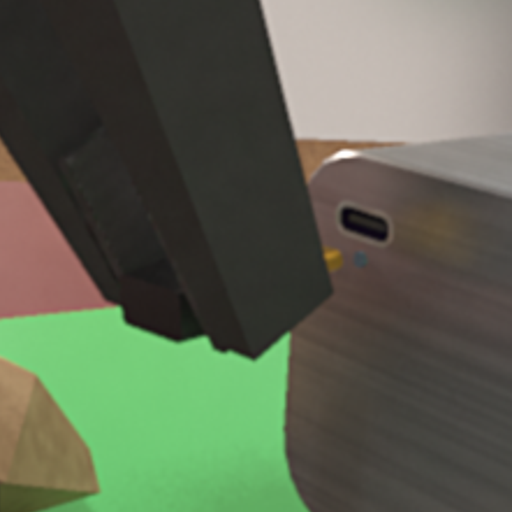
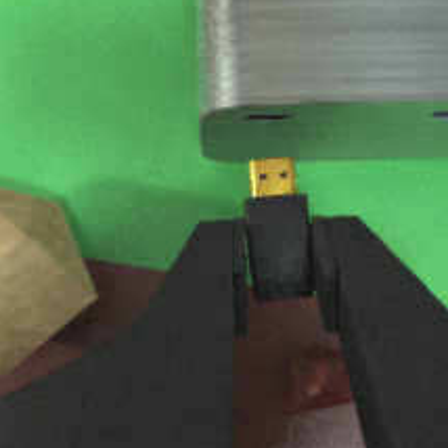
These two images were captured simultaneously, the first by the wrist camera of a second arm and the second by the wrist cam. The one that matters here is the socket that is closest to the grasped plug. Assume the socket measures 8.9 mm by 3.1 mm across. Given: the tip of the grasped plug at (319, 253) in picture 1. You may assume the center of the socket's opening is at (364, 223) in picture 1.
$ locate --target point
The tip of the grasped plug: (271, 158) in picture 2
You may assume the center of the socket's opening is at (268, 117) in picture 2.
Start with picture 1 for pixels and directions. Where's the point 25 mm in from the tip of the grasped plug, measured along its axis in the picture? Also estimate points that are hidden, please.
(151, 308)
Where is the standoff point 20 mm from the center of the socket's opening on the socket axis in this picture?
(231, 245)
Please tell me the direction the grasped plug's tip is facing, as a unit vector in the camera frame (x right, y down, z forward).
[0.78, -0.28, 0.56]
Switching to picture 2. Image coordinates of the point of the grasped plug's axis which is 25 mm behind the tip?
(284, 297)
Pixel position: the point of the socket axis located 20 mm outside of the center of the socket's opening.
(272, 227)
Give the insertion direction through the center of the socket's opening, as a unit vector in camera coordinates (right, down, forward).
[-0.04, -0.97, 0.22]
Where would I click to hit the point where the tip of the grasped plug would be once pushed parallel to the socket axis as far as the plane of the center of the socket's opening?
(269, 120)
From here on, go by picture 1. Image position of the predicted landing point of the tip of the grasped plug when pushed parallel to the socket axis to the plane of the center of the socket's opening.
(364, 246)
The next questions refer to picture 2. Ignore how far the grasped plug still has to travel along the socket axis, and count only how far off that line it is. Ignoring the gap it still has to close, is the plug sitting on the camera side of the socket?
No
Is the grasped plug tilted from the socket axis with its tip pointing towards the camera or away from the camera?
Towards
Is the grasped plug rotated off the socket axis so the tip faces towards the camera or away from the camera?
Towards
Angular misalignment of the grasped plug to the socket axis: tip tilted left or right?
Left
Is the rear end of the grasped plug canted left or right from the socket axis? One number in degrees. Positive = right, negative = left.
+3
